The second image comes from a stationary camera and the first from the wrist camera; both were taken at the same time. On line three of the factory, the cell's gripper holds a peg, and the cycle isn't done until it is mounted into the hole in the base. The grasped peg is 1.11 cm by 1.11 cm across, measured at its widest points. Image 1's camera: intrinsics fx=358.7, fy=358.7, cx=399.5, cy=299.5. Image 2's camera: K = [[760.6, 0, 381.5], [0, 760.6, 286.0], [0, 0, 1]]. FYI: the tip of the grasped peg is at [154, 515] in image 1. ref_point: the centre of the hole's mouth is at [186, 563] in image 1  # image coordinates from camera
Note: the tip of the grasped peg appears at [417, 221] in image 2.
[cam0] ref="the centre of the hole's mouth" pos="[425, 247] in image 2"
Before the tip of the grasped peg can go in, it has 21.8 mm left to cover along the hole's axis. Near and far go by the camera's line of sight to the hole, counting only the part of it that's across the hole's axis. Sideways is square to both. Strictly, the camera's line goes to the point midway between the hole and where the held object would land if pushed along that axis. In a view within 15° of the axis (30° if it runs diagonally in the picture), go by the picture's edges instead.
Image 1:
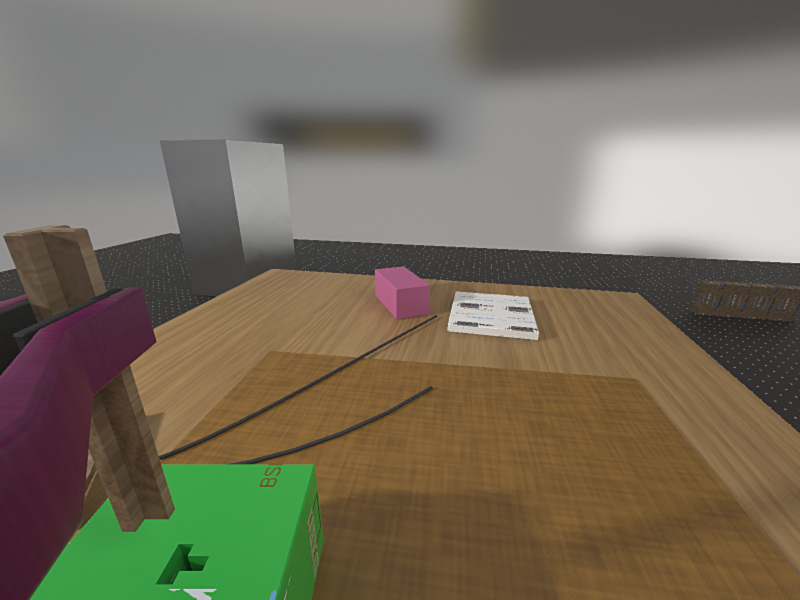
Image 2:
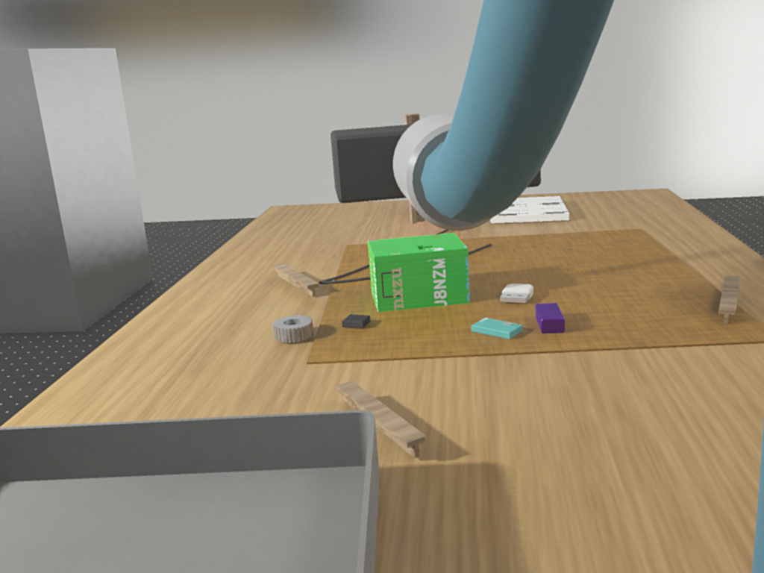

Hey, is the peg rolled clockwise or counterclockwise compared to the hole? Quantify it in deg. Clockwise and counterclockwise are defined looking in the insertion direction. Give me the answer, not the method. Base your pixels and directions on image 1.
0 degrees
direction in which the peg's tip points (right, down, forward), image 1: [0.00, 0.93, 0.36]
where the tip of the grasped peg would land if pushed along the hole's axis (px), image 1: [170, 563]
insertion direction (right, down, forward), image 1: [0.00, 0.93, 0.36]
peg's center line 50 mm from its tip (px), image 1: [104, 373]
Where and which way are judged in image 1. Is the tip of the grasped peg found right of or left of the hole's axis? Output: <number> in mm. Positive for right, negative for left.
-3.8
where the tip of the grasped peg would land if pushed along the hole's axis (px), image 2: [419, 247]
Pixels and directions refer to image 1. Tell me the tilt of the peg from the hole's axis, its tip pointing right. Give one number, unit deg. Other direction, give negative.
0
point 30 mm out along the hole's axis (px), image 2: [423, 211]
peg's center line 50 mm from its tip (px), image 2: [414, 160]
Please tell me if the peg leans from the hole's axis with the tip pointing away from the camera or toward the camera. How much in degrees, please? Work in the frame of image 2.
0 degrees
